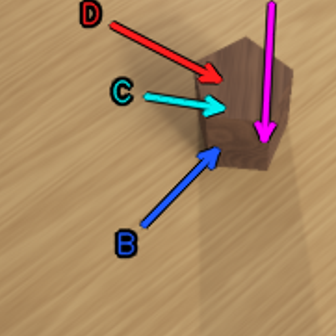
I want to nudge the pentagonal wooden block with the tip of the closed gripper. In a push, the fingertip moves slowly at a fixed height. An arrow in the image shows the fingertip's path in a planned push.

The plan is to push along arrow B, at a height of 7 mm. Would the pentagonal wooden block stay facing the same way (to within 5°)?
Yes
